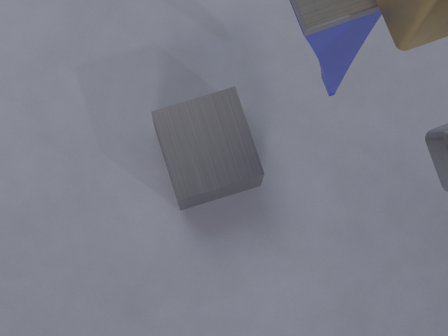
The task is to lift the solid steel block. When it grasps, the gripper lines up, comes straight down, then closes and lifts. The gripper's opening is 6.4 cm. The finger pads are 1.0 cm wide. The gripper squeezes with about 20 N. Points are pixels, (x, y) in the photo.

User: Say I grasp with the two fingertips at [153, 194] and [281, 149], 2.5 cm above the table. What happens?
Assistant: It's held firmly, and lifts cleanly.
